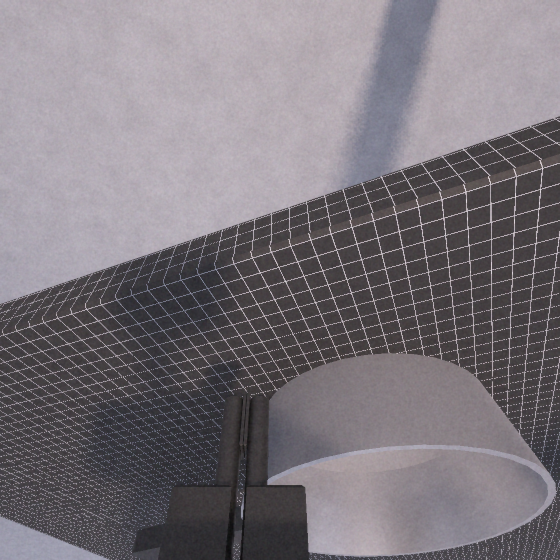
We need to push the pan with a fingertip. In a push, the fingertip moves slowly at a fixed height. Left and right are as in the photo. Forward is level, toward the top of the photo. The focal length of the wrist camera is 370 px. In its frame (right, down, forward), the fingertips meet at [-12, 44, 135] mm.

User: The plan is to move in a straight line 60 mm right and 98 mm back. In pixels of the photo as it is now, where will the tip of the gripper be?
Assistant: [369, 500]

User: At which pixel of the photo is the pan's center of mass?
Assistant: [367, 453]

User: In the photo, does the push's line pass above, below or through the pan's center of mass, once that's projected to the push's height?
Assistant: Through it

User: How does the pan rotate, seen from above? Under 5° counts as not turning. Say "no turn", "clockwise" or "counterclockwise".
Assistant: no turn
